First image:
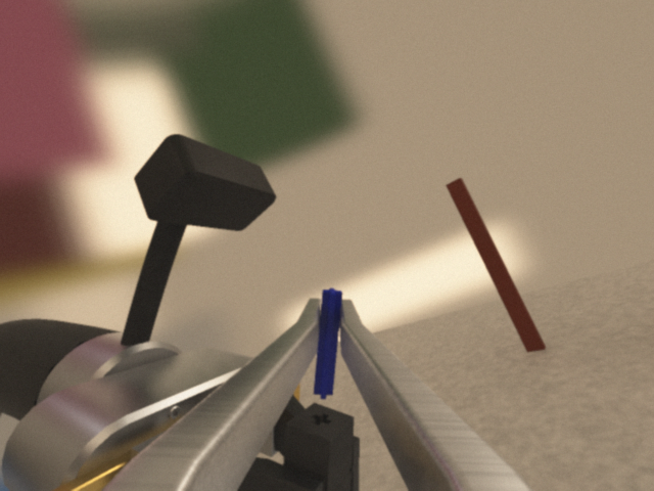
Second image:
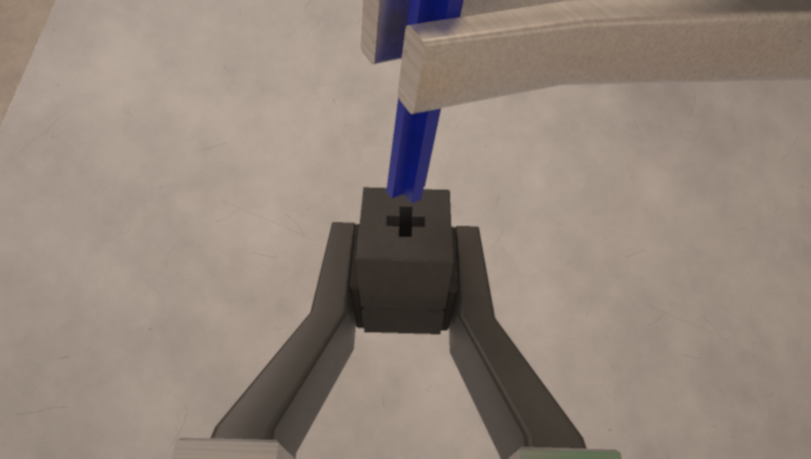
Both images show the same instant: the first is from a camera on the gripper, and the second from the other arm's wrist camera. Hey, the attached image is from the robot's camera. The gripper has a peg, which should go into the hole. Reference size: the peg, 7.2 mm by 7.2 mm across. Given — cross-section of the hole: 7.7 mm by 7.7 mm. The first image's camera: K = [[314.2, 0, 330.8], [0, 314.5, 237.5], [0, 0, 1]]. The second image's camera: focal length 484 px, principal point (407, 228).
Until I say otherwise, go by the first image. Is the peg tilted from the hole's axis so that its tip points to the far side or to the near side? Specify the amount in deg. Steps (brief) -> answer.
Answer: If it were straight, the peg would be seen about 65° from end-on
It's seen about 57° from end-on
Its tail end leans 65 - 57 = 8° to the near side, so its tip points to the far side
So: Far side, 8°

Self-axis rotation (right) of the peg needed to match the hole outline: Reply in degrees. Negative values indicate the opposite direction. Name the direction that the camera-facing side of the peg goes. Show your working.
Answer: Across its tip, its midline runs from (314, 393) to (331, 394)
Matched to the hole, that would run from (316, 391) to (330, 397)
So it's rolled about 33° right
So: -33

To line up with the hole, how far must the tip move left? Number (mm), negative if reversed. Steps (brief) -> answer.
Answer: Tip at (322, 394), hole at (321, 419)
Gap along the axis ≈ 9.0 mm
Pushed straight in, it lands at (321, 419)
Its miss has a component of 0.3 px right
Scale that way ≈ 2.72 px/mm
Offset = 0.3 / 2.72 = 0.1 mm
So: 0.1
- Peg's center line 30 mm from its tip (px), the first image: (330, 316)
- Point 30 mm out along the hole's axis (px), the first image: (325, 337)
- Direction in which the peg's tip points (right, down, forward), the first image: [-0.09, 0.99, 0.12]
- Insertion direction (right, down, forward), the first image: [-0.06, 1.00, -0.02]
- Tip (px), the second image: (405, 190)
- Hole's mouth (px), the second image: (405, 221)
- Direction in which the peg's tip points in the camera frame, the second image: [-0.13, 0.67, 0.73]
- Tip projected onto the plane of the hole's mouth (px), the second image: (404, 221)

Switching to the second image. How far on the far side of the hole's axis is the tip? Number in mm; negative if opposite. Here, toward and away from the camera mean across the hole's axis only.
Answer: 0.0
